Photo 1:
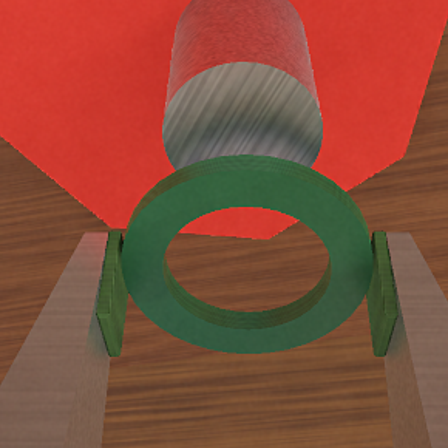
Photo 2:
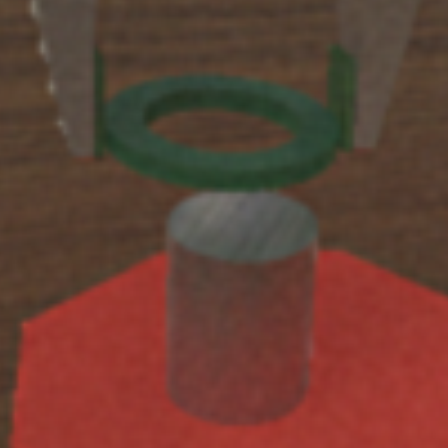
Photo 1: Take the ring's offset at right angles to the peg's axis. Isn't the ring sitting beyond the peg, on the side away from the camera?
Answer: Yes
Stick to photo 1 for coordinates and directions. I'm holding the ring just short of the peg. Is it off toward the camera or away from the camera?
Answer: It's off away from the camera.
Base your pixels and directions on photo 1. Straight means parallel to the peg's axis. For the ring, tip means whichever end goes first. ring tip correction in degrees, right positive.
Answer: -2
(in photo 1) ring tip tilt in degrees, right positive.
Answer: 2
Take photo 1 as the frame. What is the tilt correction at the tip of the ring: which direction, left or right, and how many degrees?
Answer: Left, 2°
